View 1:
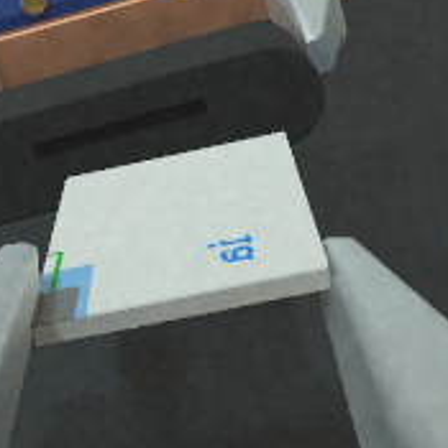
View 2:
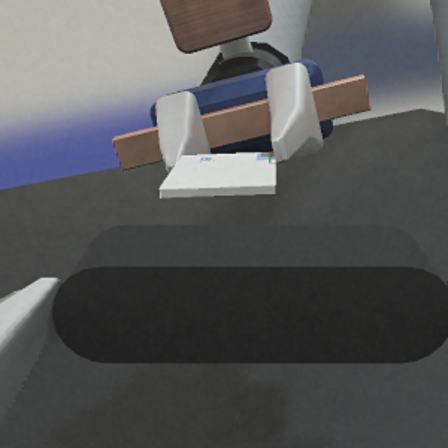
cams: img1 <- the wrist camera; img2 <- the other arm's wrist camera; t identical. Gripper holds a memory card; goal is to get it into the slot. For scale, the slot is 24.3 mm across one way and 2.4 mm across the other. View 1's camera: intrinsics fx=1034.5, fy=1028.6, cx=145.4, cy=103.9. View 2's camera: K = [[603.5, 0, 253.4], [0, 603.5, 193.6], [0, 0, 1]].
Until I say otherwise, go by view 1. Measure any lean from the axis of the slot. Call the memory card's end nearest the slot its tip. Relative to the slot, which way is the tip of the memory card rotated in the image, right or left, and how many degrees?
Right, 2 degrees
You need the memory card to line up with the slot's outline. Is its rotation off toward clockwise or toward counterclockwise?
It's off toward clockwise.
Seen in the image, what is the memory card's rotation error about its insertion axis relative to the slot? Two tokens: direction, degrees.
clockwise 3
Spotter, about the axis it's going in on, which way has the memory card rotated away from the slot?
Clockwise
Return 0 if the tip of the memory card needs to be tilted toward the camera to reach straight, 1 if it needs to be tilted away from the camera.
1
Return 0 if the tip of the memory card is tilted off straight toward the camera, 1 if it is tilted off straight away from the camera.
0
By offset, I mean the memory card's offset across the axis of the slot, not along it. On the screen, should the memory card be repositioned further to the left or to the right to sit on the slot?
It should be repositioned further to the left.
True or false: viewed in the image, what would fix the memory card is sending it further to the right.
False
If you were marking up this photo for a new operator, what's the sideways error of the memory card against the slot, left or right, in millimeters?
Right, 7 mm
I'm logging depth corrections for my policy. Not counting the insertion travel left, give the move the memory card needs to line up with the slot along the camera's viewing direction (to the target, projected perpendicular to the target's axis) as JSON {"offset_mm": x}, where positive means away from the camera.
{"offset_mm": 5}
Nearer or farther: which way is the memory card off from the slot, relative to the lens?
Nearer
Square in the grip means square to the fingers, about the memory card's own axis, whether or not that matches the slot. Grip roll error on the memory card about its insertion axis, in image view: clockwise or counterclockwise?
counterclockwise
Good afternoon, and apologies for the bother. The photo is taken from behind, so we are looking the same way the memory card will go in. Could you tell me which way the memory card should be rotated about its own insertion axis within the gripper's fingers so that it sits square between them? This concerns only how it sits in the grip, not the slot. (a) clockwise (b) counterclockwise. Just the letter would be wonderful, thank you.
a
